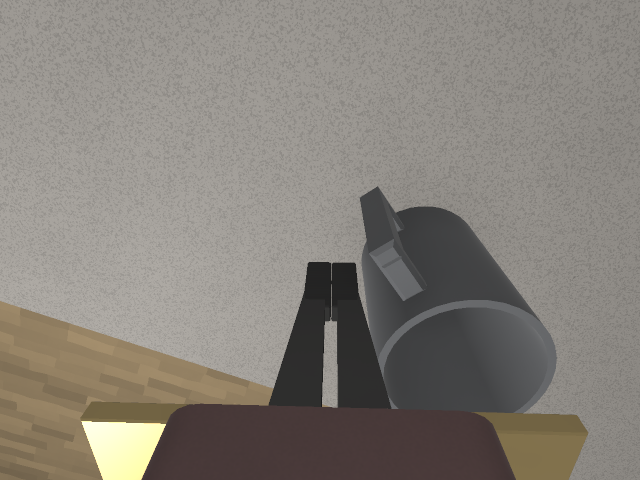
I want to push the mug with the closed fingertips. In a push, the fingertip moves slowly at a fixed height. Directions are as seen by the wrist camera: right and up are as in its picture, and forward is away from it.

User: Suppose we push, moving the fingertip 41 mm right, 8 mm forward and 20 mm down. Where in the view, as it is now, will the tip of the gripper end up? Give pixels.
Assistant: (415, 309)

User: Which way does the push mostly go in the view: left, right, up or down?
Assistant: right

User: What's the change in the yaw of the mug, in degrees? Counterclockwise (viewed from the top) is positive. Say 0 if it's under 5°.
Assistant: 0
